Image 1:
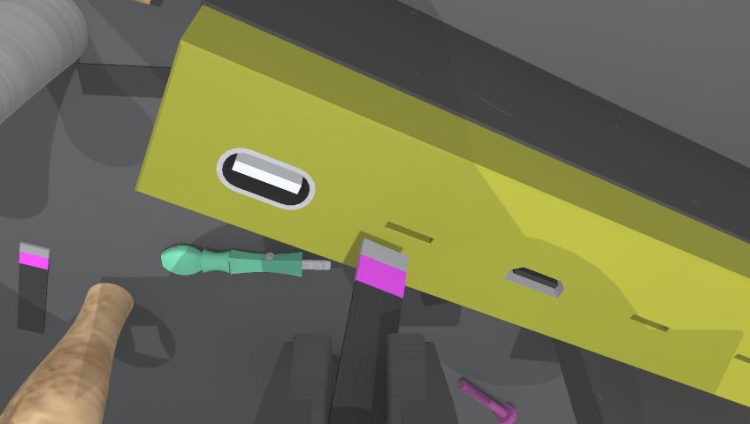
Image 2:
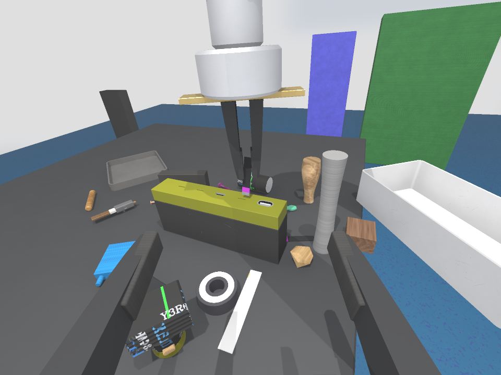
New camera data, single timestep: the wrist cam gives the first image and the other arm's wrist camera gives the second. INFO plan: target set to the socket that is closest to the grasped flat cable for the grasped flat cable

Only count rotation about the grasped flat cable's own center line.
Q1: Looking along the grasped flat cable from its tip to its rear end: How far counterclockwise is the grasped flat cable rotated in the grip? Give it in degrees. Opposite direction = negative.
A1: 26.3

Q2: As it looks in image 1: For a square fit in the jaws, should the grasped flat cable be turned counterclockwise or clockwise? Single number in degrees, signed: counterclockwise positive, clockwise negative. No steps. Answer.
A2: 26.3

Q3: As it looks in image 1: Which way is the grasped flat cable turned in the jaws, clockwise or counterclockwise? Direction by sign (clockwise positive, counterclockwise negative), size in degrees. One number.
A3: 26.3

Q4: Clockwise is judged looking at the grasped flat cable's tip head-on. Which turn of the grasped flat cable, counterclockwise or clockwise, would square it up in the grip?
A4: clockwise
